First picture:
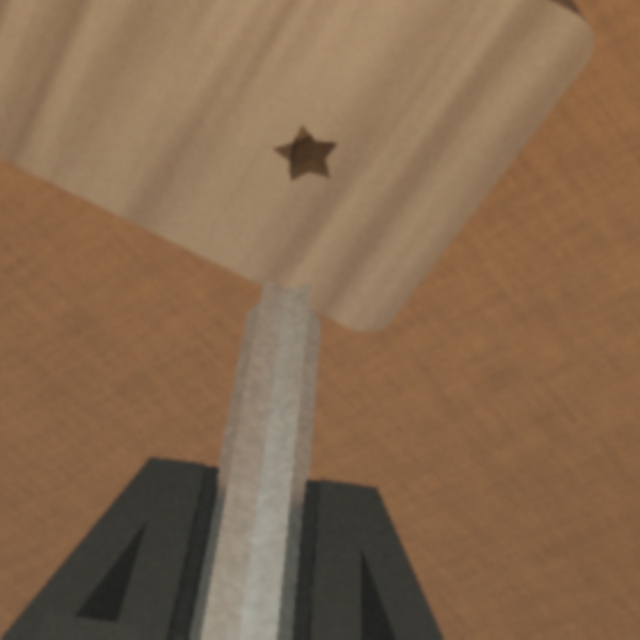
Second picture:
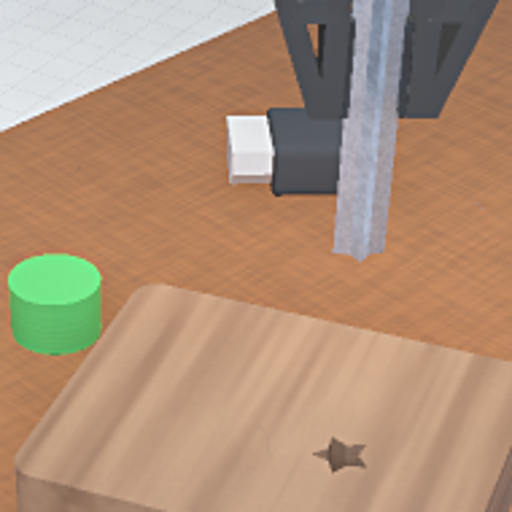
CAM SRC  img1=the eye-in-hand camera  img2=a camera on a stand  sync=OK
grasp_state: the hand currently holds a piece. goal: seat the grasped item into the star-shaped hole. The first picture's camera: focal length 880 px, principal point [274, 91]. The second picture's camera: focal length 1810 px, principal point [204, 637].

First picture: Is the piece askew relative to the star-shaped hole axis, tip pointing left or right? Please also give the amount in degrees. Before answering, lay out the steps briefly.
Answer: Tip at [285, 305]
30 mm back along its center line: [252, 546]
If it were straight, that would be at [251, 547]
The difference has a component of 1.4 px right
At about 12.73 px/mm, that's 1.4 / 12.73 = 0.1 mm
Its rear end leans asin(0.1 / 30) = 0° that way
Answer: 0°

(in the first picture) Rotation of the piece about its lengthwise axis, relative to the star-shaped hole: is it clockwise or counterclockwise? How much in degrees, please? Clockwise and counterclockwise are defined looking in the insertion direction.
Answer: 23° counterclockwise

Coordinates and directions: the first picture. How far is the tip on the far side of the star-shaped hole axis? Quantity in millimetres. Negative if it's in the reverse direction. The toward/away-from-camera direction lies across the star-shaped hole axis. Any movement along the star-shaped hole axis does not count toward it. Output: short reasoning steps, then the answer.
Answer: The first picture: tip at [285, 305], star-shaped hole at [306, 155]
The second picture: tip at [357, 249], star-shaped hole at [341, 455]
Let g be the gap along the axis, d the offset away from the first picture's camera, and s the offset to the right in the first picture
s ≈ 0.0 mm
In the first picture it looks 16.5 mm out along the axis: 0.49 g + 0.87 d = 16.5
In the second picture it looks 32.6 mm out along the axis: 0.79 g - 0.61 d + 0.08 s = 32.6
Solving: g = 39.0 mm, d = -3.0 mm
Answer: -3.0
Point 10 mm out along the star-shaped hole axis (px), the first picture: [301, 189]
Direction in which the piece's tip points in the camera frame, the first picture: [0.10, -0.41, 0.91]
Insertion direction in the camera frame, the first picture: [0.10, -0.42, 0.90]
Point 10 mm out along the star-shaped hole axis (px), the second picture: [345, 408]
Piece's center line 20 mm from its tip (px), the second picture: [368, 133]
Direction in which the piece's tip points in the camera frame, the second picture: [-0.02, 0.72, 0.69]
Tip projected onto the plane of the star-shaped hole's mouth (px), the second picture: [340, 444]
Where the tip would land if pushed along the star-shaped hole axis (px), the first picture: [308, 138]

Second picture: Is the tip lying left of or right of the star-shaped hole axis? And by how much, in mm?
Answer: 0.4 mm left

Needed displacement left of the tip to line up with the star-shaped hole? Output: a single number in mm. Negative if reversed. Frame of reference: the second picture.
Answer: -0.4
